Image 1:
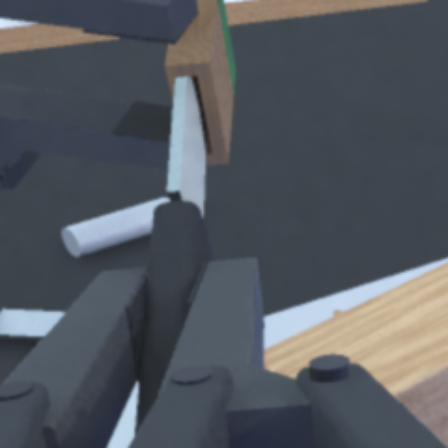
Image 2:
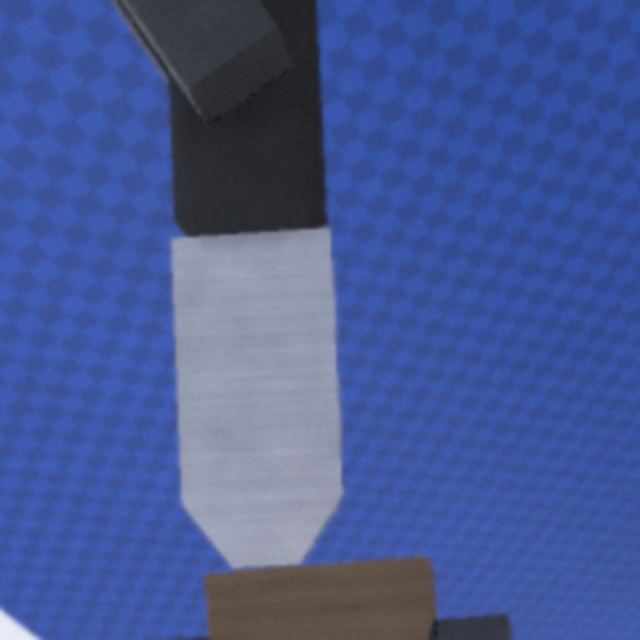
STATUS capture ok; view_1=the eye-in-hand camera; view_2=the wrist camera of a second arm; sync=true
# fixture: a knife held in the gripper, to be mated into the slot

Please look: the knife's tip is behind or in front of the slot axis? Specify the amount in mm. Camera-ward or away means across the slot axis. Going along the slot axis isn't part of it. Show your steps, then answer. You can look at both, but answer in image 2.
Image 2: leading end at (266, 566), slot at (321, 569)
Image 1: leading end at (192, 93), slot at (197, 117)
Let g be the gap along the axis, d the offset away from image 2's camera, and s the offset to the right in image 2
s ≈ -6.6 mm
In image 2 it looks 0.8 mm out along the axis: 0.99 g - 0.13 d = 0.8
In image 1 it looks -1.7 mm across the axis (right is positive): 0.9 d + 0.43 s = -1.7
Solving: g = 1.0 mm, d = 1.3 mm
Answer: behind, 1.3 mm

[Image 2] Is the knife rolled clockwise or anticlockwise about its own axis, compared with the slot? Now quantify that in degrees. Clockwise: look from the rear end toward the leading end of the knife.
anticlockwise, 2°

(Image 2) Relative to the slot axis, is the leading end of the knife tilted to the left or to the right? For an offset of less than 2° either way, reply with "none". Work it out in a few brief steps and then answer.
Leading end at (266, 566)
50 mm back along its center line: (249, 166)
If it were straight, that would be at (237, 159)
The difference has a component of 10.4 px to the right
At about 8.21 px/mm, that's 10.4 / 8.21 = 1.3 mm
Its rear end leans asin(1.3 / 50) = 1° that way, so its leading end points to the left
Answer: none

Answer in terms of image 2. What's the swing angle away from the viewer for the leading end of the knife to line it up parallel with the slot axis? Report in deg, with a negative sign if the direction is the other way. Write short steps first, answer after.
Leading end at (266, 566)
50 mm back along its center line: (249, 166)
If it were straight, that would be at (237, 159)
The difference has a component of 6.6 px away from the viewer
At about 3.48 px/mm, that's 6.6 / 3.48 = 1.9 mm
Its rear end leans asin(1.9 / 50) = 2° that way, so its leading end points toward the viewer
Answer: 2

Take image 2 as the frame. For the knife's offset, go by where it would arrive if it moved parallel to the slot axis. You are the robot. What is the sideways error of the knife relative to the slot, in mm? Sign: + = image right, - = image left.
-6.6 mm

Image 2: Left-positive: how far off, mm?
6.6 mm

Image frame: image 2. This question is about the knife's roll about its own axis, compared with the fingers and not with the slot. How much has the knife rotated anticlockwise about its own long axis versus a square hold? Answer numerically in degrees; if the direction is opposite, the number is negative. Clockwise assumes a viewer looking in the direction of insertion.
2

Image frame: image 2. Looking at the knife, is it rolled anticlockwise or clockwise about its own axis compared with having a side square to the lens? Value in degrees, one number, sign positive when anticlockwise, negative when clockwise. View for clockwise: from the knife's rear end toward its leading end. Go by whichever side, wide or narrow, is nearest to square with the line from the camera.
-10
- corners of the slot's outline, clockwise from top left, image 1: (181, 76), (197, 75), (213, 154), (198, 155)
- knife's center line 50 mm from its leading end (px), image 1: (183, 266)
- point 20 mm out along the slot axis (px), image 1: (190, 177)
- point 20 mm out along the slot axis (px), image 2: (309, 406)
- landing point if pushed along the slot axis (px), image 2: (267, 574)
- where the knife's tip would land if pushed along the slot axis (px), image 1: (192, 91)

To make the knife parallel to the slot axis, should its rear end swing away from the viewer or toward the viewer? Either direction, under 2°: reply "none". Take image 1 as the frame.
none

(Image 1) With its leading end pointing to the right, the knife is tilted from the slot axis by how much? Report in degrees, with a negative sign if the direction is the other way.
-3

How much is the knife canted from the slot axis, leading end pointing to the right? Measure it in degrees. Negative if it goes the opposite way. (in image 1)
-3
